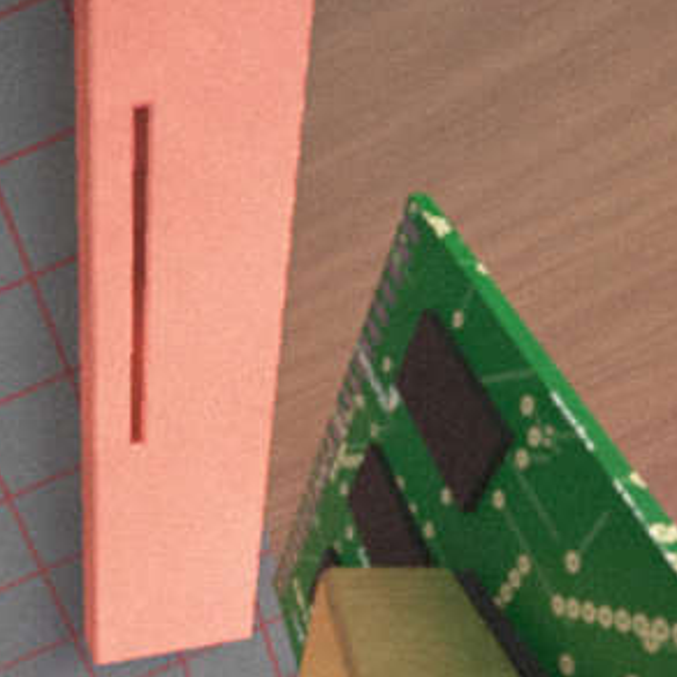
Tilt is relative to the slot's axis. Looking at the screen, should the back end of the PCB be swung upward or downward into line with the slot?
upward
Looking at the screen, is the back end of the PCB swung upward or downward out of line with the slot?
downward
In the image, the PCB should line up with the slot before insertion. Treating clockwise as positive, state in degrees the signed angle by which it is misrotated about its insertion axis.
+3°
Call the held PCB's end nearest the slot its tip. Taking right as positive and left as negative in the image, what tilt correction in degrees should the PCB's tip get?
-9°
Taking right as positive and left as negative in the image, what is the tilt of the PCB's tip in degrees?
9°
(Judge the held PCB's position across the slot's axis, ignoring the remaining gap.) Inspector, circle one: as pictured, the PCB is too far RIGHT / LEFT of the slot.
Right
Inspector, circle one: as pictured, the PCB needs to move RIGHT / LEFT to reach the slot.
Left
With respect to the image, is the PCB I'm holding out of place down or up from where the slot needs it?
up
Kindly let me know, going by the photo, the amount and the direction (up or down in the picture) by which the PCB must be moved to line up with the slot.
Down, 1.9 mm
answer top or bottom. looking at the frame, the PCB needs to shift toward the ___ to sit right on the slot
bottom
